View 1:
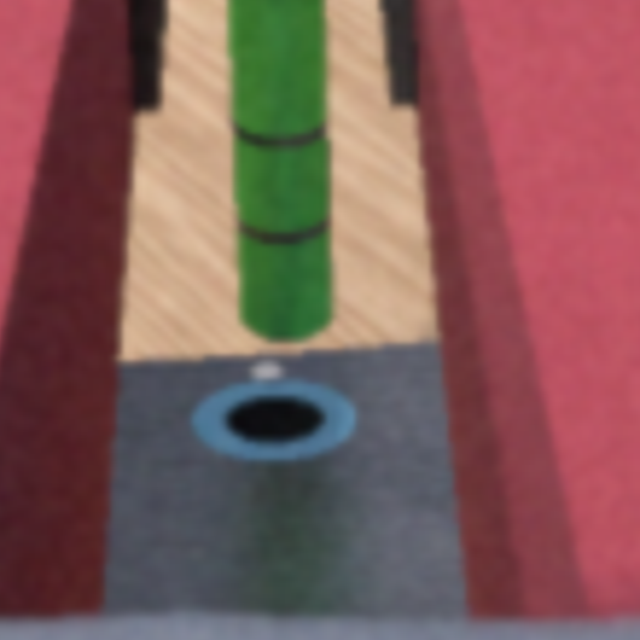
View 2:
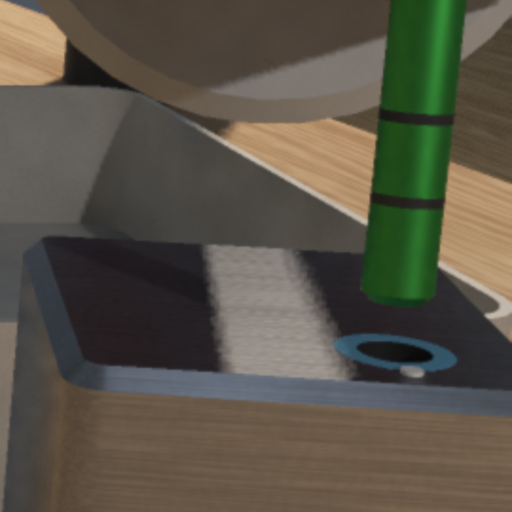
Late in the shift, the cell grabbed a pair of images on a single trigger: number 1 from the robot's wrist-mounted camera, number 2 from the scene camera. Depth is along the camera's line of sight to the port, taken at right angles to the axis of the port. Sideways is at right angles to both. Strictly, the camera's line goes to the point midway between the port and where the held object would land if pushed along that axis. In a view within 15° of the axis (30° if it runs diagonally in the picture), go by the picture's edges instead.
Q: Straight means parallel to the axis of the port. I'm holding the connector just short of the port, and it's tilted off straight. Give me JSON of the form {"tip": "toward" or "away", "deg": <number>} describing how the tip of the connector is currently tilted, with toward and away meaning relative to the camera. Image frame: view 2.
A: {"tip": "toward", "deg": 5}

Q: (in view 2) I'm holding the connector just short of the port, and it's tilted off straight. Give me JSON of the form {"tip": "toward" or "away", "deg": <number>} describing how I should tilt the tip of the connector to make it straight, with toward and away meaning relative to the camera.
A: {"tip": "away", "deg": 5}

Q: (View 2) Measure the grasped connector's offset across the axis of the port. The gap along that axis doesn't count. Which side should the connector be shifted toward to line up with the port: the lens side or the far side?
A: the far side
